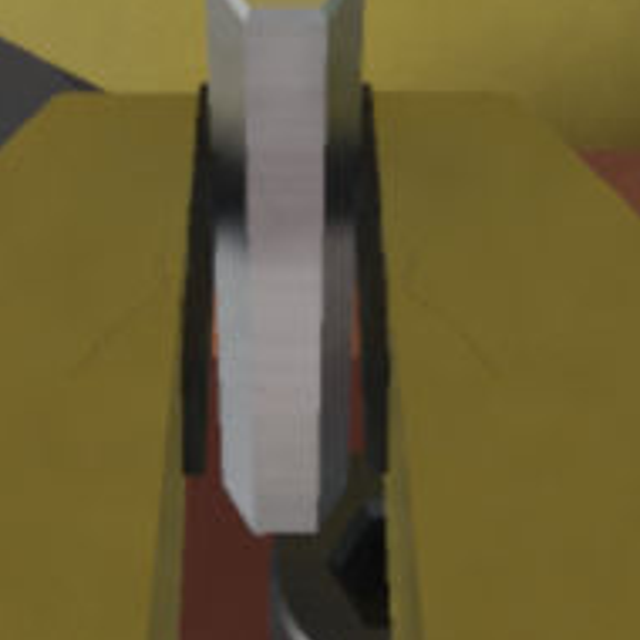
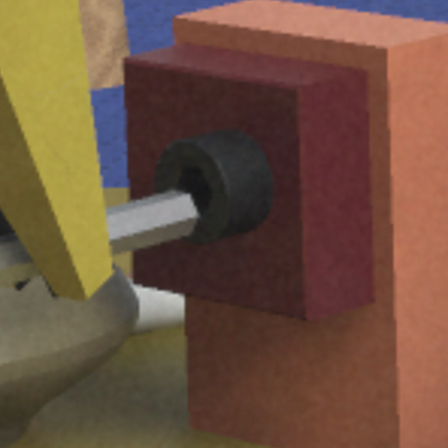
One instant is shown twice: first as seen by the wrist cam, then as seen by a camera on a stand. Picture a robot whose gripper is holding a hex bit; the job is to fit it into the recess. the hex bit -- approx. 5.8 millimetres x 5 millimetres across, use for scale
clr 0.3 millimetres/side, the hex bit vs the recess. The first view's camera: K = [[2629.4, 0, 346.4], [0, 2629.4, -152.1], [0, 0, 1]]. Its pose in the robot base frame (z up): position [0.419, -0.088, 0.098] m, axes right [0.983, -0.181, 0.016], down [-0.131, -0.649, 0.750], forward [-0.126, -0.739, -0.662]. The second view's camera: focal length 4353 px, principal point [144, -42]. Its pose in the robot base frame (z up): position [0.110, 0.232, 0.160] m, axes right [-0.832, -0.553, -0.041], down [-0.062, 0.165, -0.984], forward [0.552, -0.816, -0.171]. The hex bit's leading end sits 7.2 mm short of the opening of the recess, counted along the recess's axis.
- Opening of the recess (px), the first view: [405, 562]
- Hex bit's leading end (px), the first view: [285, 487]
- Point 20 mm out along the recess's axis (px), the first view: [420, 351]
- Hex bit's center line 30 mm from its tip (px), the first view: [285, 113]
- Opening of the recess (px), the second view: [190, 192]
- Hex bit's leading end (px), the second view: [183, 212]
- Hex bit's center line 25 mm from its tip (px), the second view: [34, 252]
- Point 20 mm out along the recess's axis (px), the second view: [74, 223]
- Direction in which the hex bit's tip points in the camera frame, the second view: [0.71, -0.15, 0.69]
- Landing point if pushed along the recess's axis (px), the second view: [224, 201]
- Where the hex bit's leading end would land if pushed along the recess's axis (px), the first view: [285, 557]
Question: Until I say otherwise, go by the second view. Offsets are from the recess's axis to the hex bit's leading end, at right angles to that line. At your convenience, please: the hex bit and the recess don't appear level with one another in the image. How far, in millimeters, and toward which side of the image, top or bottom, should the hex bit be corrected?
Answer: Toward the top, 2.1 mm
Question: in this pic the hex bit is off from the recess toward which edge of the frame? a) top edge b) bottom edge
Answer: b
